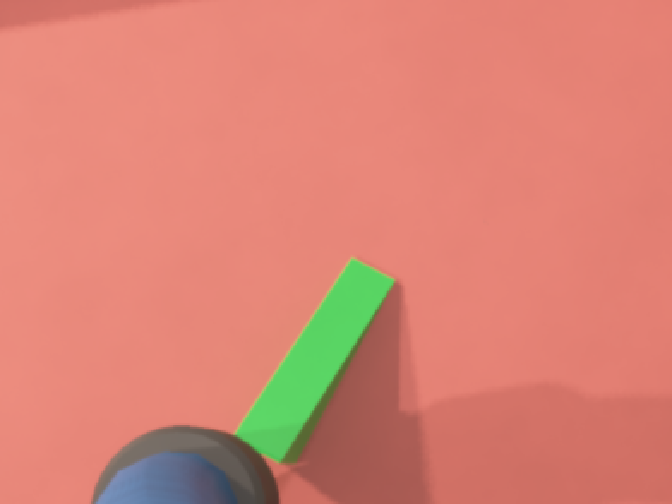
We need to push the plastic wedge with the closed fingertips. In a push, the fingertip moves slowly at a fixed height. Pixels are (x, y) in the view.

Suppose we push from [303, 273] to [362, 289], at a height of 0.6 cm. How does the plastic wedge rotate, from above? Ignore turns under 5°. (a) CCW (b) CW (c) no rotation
b

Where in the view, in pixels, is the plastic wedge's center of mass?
[304, 384]
